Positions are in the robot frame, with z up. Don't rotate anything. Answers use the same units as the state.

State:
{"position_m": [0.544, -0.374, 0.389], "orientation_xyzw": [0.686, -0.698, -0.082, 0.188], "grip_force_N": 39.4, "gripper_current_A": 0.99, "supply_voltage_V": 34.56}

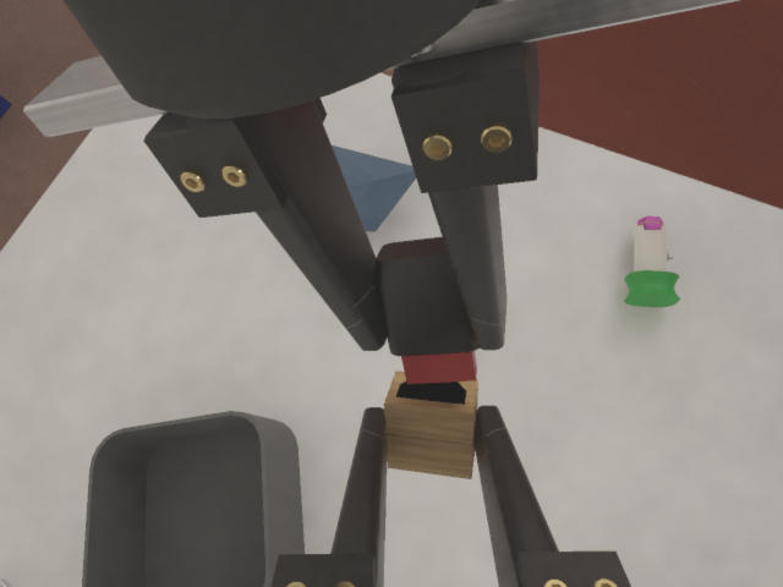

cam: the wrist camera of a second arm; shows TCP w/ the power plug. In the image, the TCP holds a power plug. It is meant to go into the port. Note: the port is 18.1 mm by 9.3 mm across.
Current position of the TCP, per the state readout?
[0.544, -0.374, 0.389]

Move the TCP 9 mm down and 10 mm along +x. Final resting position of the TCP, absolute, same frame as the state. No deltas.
[0.554, -0.374, 0.380]
